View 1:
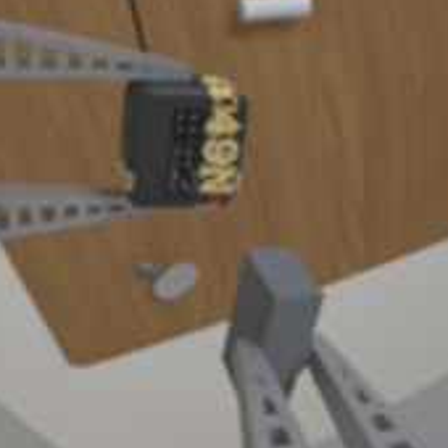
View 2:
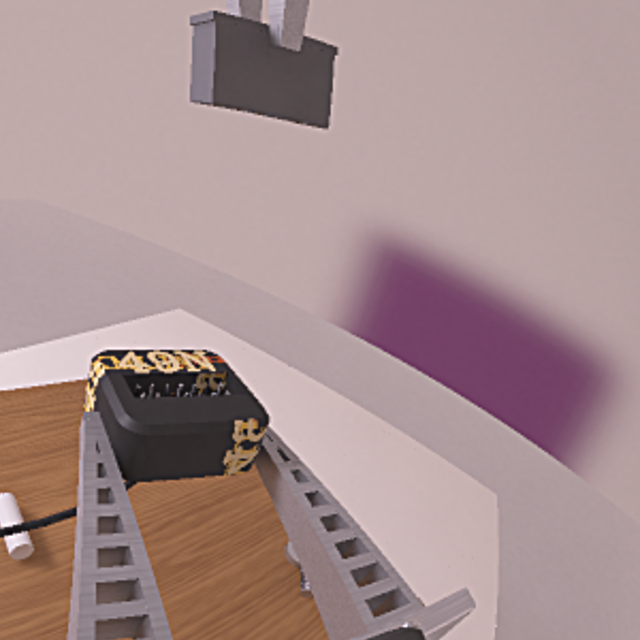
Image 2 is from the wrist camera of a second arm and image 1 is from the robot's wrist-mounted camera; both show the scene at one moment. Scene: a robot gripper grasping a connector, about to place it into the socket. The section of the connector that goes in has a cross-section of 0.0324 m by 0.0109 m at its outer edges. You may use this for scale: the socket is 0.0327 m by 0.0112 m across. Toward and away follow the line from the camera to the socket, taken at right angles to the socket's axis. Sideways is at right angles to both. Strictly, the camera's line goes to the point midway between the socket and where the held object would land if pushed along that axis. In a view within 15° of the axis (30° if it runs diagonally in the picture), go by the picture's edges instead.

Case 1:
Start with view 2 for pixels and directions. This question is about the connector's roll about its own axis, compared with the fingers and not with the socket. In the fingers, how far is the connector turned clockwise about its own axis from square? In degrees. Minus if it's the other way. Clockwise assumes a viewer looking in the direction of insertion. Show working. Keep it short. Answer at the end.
Across its leading end, its midline runs from (200, 103) to (314, 127)
Square in the fingers, that would run from (200, 103) to (314, 127)
So it's rolled about 0°
So: 0

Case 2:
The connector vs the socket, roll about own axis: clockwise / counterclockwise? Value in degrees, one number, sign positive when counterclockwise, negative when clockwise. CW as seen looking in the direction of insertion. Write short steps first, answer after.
Across its leading end, its midline runs from (200, 103) to (314, 127)
Matched to the socket, that would run from (200, 103) to (314, 127)
So it's rolled about 0°
So: 0

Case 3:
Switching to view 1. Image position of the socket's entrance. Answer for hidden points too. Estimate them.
(184, 155)

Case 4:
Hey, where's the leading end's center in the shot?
(253, 304)

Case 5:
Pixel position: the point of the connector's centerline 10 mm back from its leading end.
(267, 330)

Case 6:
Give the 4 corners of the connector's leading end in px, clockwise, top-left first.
(245, 247), (288, 246), (259, 353), (220, 356)

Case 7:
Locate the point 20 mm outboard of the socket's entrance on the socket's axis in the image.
(202, 182)

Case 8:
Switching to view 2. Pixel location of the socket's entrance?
(185, 384)

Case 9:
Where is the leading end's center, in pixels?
(261, 114)

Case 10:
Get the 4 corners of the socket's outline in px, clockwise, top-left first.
(121, 374), (228, 372), (246, 394), (134, 397)

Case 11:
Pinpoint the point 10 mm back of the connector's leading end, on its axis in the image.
(264, 71)

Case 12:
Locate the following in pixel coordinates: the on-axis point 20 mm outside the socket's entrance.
(202, 313)

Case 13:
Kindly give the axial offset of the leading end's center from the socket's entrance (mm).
68.9

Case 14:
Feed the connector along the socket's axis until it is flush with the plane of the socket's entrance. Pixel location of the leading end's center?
(211, 383)

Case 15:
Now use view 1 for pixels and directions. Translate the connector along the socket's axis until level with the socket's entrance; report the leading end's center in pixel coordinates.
(182, 177)
